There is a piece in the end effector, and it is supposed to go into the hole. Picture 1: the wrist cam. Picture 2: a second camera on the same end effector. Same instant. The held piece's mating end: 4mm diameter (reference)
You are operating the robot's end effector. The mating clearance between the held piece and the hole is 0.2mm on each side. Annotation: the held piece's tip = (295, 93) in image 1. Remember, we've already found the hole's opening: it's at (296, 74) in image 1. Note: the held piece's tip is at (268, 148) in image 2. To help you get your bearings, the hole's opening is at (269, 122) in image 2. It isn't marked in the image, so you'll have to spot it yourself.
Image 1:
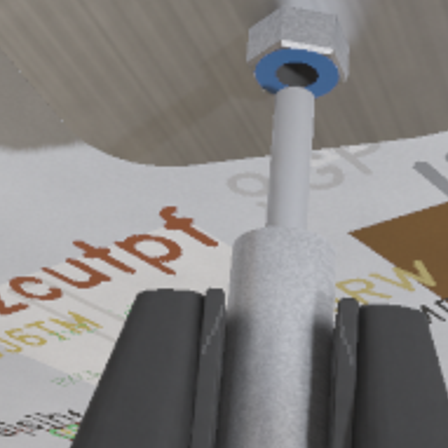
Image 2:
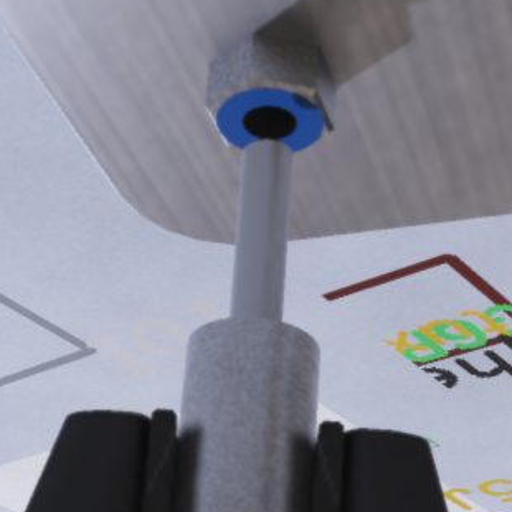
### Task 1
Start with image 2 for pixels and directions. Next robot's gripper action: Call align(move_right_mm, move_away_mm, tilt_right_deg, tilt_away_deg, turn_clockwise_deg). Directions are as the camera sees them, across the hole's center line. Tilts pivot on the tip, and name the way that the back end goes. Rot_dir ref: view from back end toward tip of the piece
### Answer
align(0.0, -0.1, 0, 0, 0)
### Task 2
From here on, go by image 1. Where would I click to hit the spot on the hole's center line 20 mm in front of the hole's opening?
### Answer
(284, 248)
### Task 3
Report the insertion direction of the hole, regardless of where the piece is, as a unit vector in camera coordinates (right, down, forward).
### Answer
[0.07, -0.91, 0.41]
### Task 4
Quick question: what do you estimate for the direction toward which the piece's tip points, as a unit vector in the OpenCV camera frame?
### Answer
[0.07, -0.91, 0.41]
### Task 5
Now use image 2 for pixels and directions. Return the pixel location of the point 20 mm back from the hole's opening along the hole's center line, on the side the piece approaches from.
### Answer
(254, 343)
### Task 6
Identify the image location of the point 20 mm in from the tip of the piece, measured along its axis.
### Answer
(251, 373)
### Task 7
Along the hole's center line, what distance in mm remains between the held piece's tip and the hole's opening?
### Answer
2.4 mm
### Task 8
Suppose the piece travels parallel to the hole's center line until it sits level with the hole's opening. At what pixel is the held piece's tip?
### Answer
(270, 123)
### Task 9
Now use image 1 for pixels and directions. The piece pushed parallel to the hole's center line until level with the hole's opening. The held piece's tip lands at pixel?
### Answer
(296, 73)
